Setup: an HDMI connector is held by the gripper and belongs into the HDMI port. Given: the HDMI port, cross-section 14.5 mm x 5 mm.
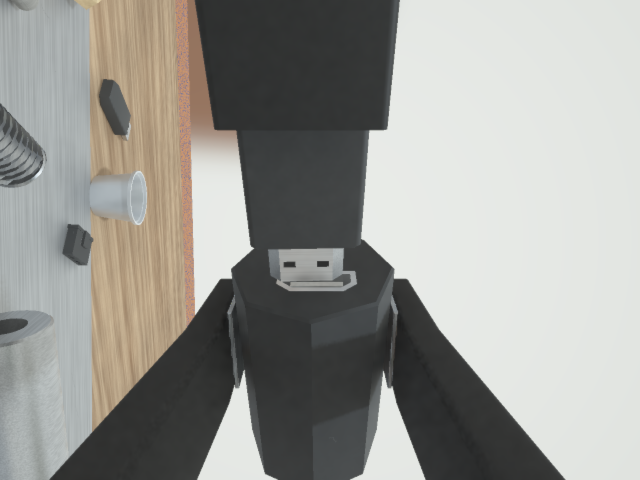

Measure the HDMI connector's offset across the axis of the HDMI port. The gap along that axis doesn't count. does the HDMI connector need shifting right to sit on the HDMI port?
yes
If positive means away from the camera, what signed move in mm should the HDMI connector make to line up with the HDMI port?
+4 mm
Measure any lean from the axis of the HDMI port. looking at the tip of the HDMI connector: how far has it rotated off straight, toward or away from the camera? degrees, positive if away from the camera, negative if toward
+6°
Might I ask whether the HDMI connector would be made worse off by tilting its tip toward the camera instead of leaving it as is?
No
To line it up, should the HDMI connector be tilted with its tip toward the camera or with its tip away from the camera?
Tilt it 6° with its tip toward the camera.
